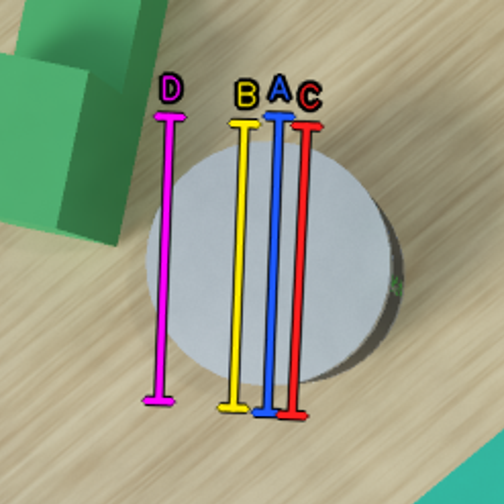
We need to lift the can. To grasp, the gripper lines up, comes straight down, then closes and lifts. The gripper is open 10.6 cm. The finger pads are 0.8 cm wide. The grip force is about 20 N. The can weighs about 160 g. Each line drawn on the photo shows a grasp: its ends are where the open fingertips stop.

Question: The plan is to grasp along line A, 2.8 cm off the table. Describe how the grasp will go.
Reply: It's held firmly, and lifts cleanly.
